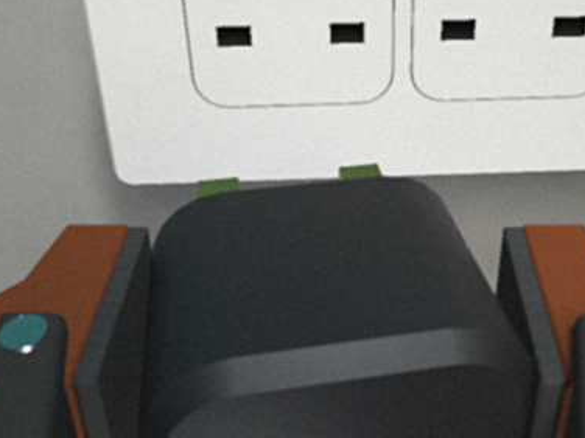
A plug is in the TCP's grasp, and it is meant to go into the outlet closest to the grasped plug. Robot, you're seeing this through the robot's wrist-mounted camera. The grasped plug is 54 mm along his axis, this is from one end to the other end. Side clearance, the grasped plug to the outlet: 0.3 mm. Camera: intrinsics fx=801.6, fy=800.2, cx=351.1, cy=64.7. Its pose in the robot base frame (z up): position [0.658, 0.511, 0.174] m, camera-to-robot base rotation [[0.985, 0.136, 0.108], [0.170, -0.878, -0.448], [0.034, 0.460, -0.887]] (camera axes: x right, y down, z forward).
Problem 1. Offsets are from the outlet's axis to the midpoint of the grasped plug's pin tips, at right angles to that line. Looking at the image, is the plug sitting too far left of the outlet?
No
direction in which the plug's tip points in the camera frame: [-0.18, -0.36, 0.91]
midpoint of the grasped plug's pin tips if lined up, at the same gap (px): [282, 137]

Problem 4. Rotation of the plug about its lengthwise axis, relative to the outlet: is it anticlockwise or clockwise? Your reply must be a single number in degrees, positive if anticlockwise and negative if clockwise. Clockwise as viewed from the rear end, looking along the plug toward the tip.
-1

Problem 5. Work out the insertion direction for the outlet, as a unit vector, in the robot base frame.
[0.00, 0.00, -1.00]

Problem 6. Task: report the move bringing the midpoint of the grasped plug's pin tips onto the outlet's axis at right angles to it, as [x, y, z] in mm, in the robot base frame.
[-2.1, 8.0, 0.0]
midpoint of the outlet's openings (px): [290, 34]
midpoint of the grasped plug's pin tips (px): [289, 181]

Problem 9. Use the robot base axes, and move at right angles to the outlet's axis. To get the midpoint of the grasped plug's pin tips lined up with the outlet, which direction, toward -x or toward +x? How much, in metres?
0.0021 m -x
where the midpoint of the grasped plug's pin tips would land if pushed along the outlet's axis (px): [295, 71]

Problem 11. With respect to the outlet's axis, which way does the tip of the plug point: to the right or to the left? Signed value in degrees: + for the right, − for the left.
-8

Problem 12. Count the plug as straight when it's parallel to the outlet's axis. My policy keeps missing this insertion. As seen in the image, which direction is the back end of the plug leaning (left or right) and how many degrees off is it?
Right, 8 degrees
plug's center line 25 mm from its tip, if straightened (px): [282, 293]

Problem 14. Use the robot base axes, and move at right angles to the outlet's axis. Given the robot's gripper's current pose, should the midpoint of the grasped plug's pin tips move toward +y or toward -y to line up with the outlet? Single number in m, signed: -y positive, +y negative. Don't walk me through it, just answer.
-0.0080

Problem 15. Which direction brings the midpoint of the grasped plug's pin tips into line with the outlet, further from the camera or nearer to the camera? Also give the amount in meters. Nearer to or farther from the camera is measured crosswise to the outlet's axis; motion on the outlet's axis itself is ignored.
0.0081 m nearer
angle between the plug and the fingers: 13 degrees

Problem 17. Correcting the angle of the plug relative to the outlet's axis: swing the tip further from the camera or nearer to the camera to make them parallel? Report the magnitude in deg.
7 degrees nearer

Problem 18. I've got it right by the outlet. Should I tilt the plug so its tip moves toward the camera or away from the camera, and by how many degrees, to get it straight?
Tip toward the camera, 7°
